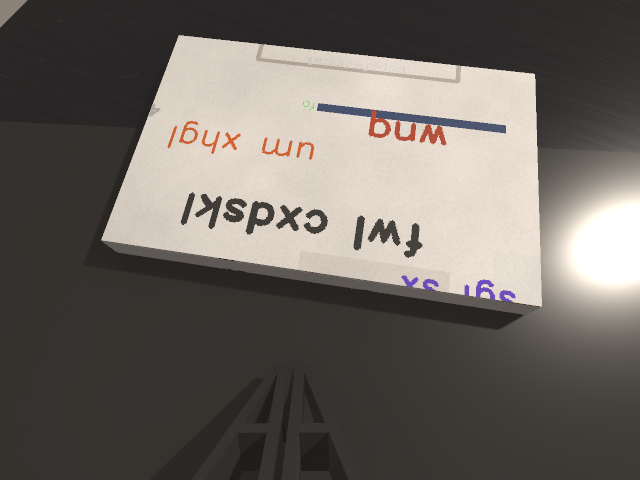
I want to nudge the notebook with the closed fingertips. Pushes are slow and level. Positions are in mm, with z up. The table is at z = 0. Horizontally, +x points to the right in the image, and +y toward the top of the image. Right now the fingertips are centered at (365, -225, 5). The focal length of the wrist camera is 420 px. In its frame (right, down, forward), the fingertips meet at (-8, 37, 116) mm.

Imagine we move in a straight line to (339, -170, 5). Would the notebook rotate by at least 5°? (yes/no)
yes
